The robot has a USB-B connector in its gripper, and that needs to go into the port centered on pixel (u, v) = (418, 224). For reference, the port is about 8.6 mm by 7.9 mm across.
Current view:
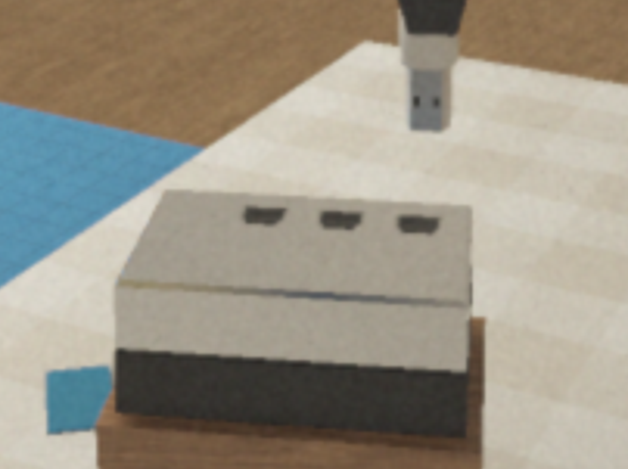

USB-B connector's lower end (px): (427, 126)
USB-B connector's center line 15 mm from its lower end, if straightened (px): (429, 47)

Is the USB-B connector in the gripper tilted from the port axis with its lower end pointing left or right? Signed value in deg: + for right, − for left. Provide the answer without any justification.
0
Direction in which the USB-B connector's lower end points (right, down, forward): [0.00, 0.97, 0.22]

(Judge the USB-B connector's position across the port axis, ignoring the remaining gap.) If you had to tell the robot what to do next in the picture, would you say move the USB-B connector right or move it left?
I'd say move it left.

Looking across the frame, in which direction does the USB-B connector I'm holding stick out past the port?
To the right.

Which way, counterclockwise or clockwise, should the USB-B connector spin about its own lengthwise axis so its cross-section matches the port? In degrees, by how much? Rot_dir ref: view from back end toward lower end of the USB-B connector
Unclear from this view: probably between 11° clockwise and 22° counterclockwise. I'd look again from closer, or from another side.

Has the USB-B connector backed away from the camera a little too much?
No

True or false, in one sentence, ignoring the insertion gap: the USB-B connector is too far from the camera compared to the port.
False, it is not too far from the camera.
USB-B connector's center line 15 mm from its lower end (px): (429, 45)
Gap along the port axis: 36.3 mm

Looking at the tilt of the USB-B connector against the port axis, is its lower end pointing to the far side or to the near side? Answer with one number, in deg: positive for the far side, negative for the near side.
-4

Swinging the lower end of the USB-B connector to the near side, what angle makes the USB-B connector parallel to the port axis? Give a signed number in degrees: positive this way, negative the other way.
-4
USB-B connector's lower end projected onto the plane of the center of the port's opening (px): (423, 306)
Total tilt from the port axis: 4°
